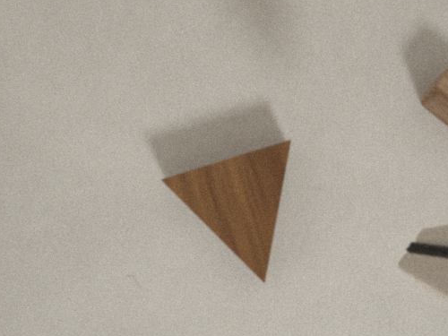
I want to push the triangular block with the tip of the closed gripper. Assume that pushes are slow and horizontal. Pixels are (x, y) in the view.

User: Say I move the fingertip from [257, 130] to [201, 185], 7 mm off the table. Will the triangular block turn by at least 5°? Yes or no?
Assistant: Yes
